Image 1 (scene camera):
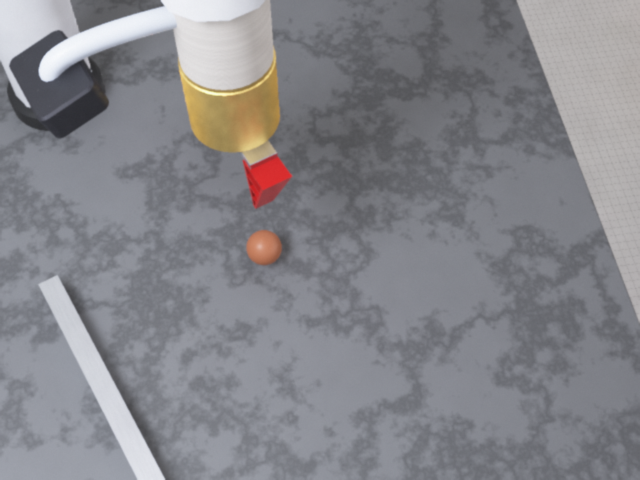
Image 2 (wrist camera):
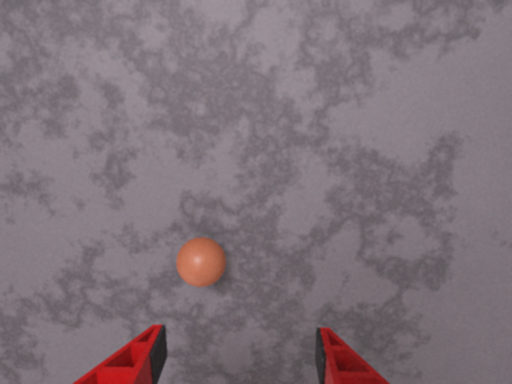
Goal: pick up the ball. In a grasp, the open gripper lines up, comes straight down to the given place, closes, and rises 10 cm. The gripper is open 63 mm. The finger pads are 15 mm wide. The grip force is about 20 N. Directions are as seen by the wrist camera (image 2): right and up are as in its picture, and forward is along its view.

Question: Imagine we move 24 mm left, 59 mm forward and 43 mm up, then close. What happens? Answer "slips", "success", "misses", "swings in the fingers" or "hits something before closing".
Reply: misses

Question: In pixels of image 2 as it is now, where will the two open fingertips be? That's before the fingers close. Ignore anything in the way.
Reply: (148, 227) and (257, 228)
